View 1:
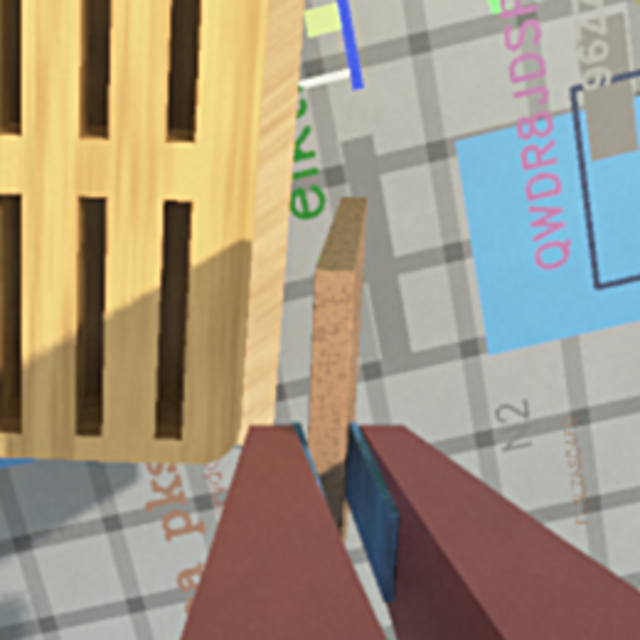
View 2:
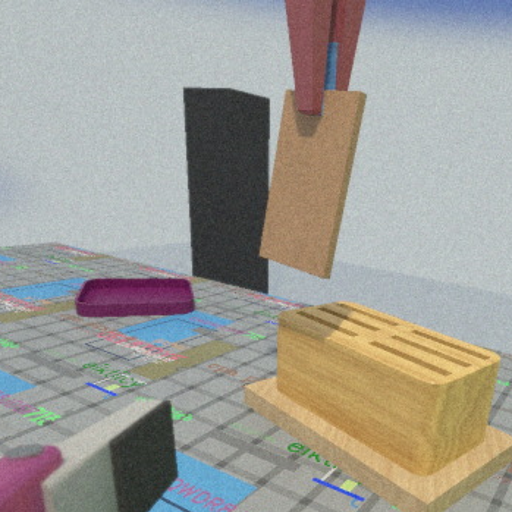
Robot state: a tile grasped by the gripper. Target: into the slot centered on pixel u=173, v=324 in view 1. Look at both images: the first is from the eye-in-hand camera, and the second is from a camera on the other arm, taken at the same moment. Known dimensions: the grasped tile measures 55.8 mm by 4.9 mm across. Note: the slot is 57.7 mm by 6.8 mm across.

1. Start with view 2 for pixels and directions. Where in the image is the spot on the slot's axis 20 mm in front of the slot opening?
[327, 293]
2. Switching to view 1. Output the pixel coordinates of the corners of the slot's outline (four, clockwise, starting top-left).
[163, 199], [193, 200], [182, 440], [154, 439]
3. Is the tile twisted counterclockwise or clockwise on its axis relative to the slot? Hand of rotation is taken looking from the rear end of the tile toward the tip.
Counterclockwise
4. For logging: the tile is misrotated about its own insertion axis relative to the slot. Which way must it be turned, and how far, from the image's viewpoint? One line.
clockwise 2.3 degrees
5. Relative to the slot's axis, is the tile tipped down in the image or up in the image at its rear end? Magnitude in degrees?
1.7 degrees up
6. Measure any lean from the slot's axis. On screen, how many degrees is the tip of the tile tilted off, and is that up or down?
1.7°, down
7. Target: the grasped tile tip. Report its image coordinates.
[347, 338]
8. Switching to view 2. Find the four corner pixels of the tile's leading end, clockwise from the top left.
[259, 255], [265, 256], [329, 279], [323, 278]
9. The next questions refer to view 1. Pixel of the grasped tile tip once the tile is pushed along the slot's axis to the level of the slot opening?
[323, 294]
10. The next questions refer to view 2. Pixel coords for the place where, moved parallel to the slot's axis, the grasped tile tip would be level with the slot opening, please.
[290, 336]
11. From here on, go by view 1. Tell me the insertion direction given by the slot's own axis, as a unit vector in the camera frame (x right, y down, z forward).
[0.00, -0.34, 0.94]
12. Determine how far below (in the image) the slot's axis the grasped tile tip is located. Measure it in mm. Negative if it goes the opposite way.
-7.0
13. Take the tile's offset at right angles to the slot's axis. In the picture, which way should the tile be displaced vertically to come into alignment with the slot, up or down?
Down
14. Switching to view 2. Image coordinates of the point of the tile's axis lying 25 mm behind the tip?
[300, 222]
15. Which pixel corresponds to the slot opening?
[325, 323]
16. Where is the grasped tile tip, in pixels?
[292, 267]
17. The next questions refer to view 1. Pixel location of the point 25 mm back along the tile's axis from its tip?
[342, 366]
